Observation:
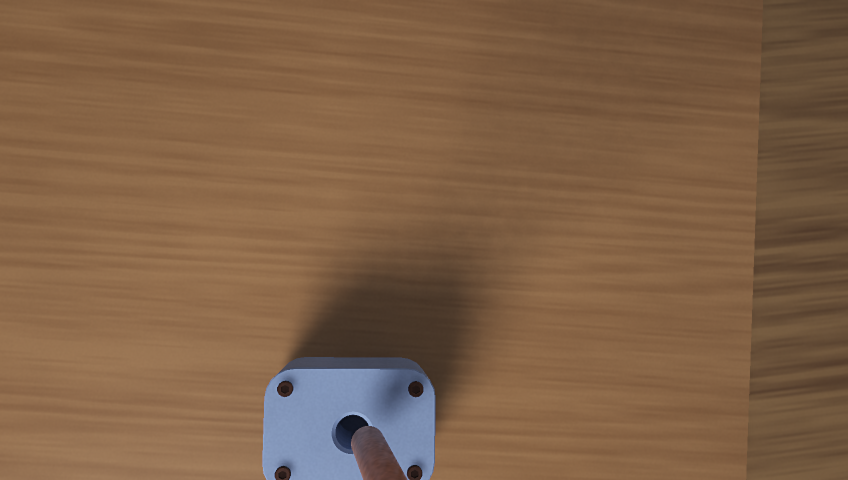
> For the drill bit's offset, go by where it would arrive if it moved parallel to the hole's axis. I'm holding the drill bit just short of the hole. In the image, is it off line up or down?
down

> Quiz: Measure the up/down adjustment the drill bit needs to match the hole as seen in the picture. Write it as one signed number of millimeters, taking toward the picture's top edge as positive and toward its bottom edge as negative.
+0.8 mm

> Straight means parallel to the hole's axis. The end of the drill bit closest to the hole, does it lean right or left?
It leans left.

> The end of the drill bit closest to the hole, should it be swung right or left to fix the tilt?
It should be swung right.

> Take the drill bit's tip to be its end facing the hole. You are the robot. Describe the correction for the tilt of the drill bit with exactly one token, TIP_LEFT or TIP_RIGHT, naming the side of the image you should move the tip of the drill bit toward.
TIP_RIGHT

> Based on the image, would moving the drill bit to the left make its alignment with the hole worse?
No

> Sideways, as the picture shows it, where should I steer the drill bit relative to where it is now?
Further left

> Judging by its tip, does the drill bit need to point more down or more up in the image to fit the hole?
down

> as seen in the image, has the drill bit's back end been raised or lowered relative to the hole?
it's been lowered.
